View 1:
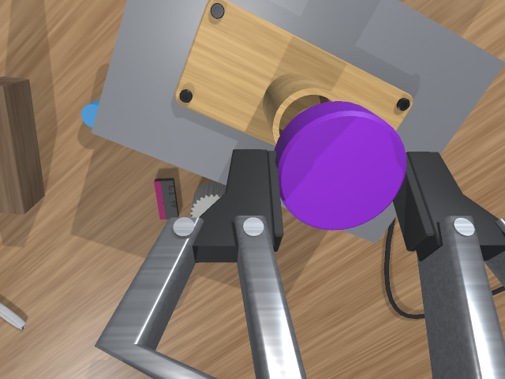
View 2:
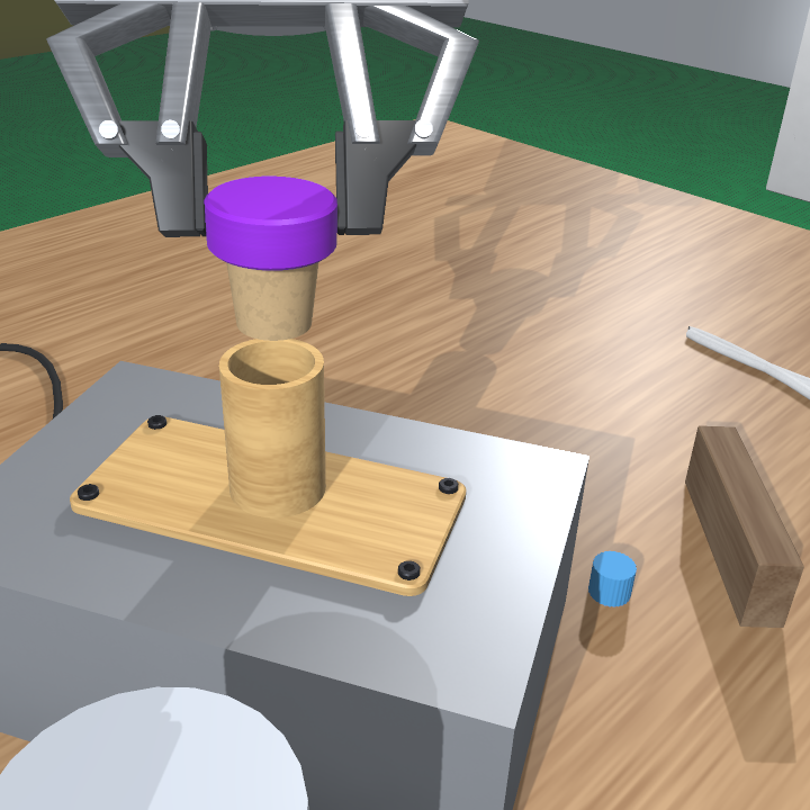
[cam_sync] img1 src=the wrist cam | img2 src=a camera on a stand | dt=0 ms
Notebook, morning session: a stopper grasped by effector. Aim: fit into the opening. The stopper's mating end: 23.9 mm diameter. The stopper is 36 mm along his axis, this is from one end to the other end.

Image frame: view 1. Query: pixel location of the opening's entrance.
[310, 127]
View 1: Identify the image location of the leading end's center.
[314, 135]
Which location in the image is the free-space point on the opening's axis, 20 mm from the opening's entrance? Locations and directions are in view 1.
[323, 143]
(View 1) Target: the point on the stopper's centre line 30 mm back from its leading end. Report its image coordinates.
[336, 168]
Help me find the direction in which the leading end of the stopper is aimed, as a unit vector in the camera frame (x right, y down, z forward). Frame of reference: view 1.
[-0.02, -0.44, 0.90]
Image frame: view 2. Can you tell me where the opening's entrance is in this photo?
[271, 362]
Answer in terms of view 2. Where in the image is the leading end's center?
[274, 322]
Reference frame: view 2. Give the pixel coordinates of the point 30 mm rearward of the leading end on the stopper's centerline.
[271, 218]
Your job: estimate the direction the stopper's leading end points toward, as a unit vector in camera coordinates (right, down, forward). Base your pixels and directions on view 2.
[-0.05, 0.85, 0.53]
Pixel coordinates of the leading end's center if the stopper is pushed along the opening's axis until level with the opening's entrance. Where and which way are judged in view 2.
[276, 362]
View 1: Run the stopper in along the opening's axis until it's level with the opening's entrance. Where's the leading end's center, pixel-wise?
[307, 126]
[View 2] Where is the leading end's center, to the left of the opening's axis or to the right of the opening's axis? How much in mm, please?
right, 1.3 mm
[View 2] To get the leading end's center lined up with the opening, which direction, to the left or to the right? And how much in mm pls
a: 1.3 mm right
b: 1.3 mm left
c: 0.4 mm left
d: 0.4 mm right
b
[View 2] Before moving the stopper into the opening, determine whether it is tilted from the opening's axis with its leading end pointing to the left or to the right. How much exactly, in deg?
left, 1.2°
